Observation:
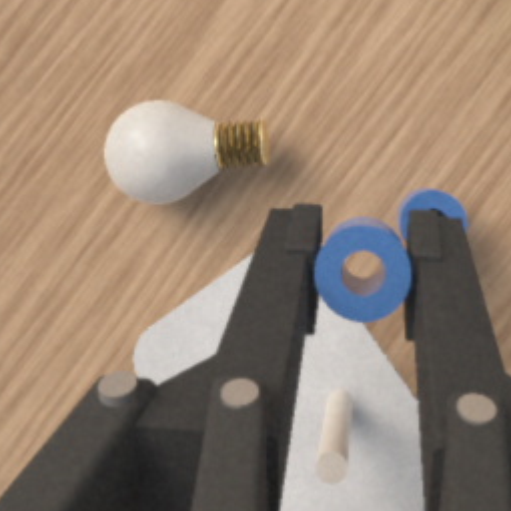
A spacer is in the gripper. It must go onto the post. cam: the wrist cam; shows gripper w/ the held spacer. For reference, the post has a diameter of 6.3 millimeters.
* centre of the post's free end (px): (331, 467)
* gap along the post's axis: 9.5 mm
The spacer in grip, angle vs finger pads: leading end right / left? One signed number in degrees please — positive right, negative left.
0.0
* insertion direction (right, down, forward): [0.06, 0.08, 0.99]
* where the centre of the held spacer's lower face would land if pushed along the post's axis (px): (363, 252)
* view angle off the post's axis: 20.9 degrees
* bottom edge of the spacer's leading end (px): (363, 300)
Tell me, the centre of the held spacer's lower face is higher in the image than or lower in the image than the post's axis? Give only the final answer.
higher
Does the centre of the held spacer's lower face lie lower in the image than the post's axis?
no
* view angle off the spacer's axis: 6.8 degrees
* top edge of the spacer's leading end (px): (363, 216)
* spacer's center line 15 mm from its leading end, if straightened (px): (362, 268)
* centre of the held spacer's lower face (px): (363, 258)
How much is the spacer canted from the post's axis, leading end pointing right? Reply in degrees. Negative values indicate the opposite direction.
-0.3
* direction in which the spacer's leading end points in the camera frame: [0.06, 0.08, 1.00]
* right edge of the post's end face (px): (347, 468)
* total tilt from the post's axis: 0.3 degrees
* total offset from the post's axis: 42.4 mm
